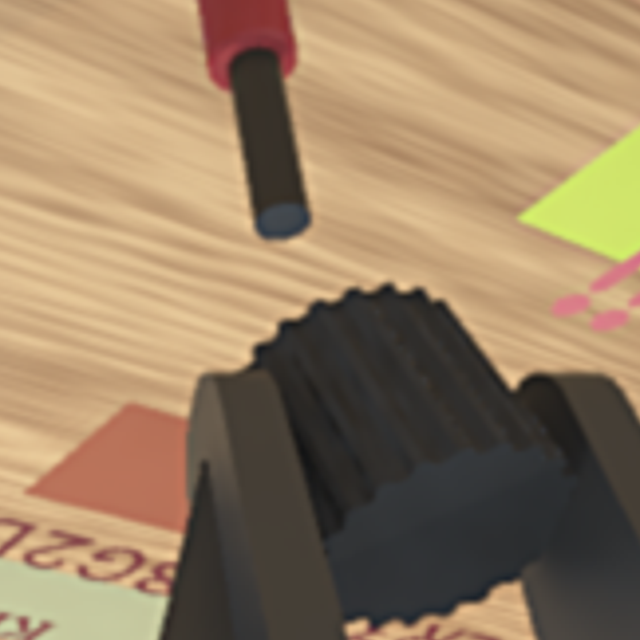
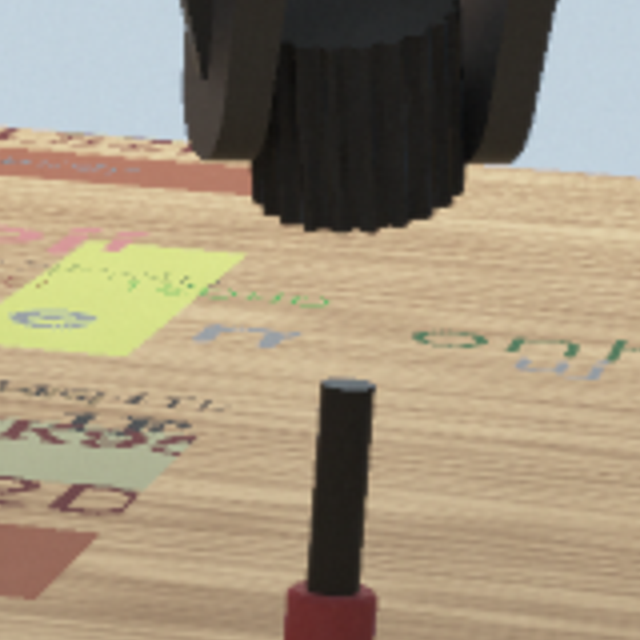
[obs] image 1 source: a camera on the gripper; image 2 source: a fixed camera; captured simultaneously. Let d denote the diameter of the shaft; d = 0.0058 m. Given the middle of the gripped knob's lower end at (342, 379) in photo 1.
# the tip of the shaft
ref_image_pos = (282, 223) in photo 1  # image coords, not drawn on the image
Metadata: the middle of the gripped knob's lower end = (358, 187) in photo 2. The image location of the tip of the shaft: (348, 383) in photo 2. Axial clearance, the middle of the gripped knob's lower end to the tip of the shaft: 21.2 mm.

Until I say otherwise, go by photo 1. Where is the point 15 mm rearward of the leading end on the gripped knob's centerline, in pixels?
(417, 499)
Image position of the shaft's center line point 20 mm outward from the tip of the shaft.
(313, 389)
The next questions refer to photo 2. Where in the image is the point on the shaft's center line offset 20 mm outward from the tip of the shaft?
(362, 193)
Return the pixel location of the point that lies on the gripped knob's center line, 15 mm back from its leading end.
(352, 50)
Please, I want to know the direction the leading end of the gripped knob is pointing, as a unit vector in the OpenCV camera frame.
[0.11, 0.82, 0.57]
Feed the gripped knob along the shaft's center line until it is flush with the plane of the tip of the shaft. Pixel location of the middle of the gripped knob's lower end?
(343, 390)
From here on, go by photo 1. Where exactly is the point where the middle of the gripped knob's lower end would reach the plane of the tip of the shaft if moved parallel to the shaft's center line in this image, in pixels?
(306, 200)
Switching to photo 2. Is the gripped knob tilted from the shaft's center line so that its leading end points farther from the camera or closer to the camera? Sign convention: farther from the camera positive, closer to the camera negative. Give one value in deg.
16
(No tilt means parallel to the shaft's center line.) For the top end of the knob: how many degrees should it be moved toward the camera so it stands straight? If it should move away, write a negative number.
-16°
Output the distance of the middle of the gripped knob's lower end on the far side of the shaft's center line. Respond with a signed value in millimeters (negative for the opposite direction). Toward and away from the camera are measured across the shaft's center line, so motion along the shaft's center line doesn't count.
-4
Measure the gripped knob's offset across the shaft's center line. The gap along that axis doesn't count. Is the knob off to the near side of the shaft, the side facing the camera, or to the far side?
near
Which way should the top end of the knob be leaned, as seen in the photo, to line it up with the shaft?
Right
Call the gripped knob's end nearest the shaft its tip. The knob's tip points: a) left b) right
b
